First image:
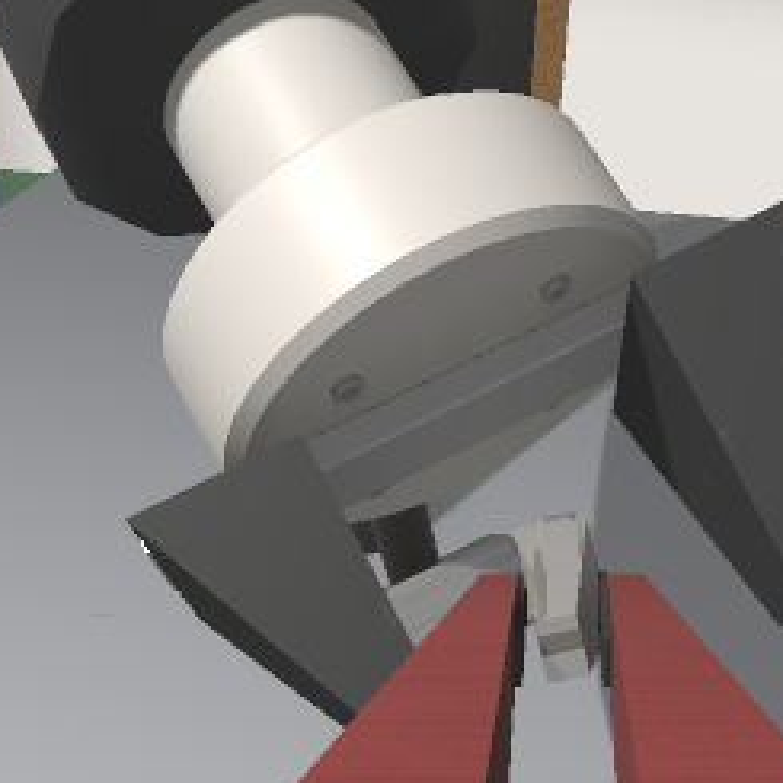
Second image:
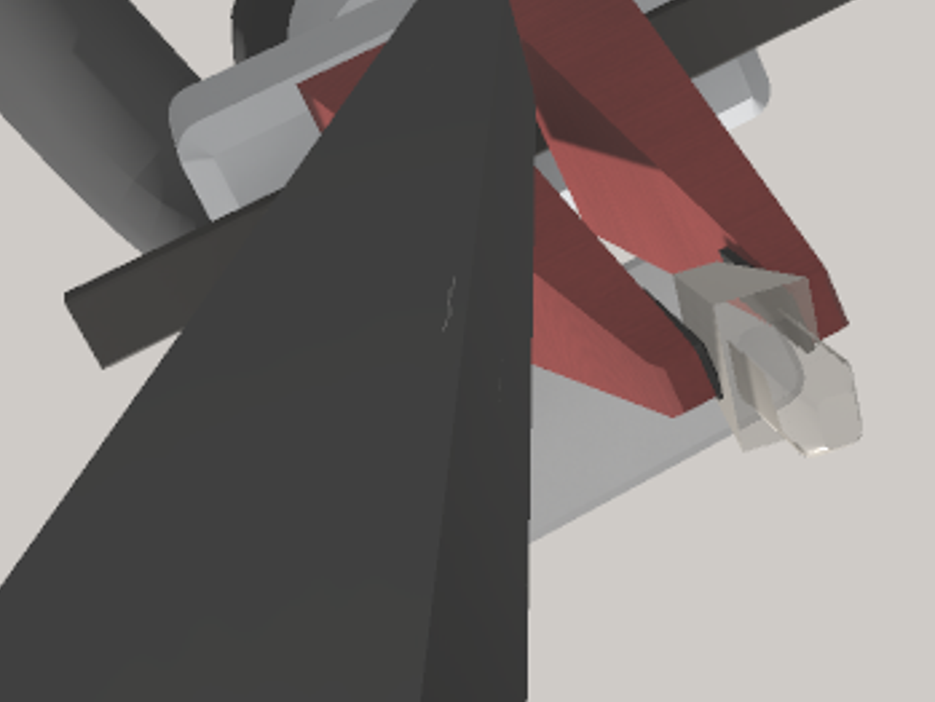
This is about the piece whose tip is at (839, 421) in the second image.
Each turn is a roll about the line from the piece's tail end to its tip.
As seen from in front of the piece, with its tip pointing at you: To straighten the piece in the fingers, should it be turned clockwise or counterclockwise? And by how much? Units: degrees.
12° counterclockwise
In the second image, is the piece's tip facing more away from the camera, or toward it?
Toward
